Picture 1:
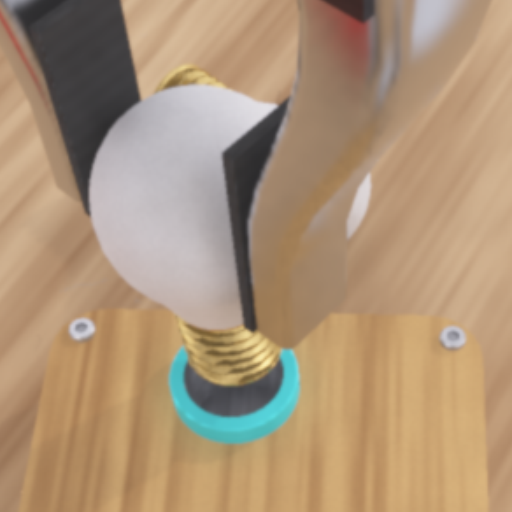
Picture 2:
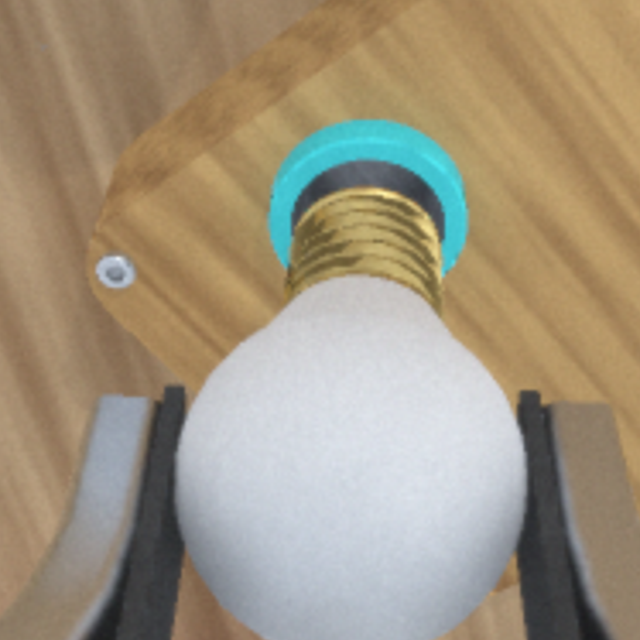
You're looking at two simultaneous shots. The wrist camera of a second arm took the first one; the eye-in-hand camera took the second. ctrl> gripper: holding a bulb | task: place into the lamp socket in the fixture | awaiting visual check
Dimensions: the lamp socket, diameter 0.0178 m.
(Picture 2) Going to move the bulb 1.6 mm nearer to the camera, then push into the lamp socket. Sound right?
No. That move goes the wrong way. Shift the bulb 1.6 mm further from the camera. Then guide it straight in.

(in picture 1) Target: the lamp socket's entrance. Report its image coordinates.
[233, 374]

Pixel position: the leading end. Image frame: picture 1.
[235, 346]

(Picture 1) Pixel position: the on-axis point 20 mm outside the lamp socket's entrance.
[221, 305]

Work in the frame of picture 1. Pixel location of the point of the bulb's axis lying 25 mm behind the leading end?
[213, 252]

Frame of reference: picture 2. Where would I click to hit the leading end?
[366, 247]

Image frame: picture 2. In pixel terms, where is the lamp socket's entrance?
[368, 227]

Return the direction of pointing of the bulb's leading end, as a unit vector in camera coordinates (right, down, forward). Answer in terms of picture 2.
[0.04, -0.60, 0.80]

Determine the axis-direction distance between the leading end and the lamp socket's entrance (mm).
6.6 mm

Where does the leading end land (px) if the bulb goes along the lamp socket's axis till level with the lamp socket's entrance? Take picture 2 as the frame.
[367, 215]

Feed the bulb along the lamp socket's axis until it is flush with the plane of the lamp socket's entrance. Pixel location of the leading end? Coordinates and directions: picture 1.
[239, 368]
